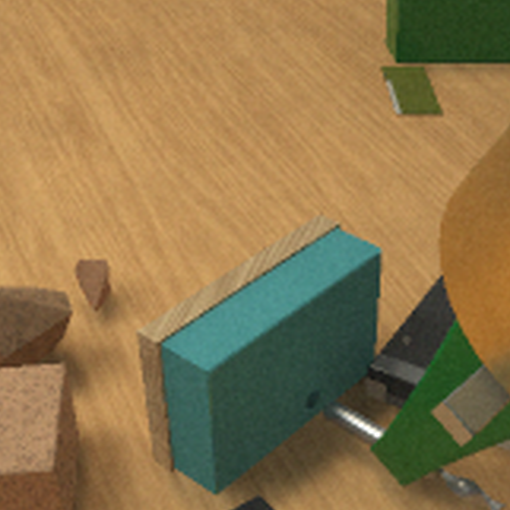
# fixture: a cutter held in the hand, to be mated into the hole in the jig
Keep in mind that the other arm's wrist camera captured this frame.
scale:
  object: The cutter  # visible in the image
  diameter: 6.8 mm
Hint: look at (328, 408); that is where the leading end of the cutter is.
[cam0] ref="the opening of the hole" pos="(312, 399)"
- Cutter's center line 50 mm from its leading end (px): (455, 483)
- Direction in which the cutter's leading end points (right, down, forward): [-0.73, -0.49, 0.47]
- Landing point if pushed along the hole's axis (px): (312, 399)
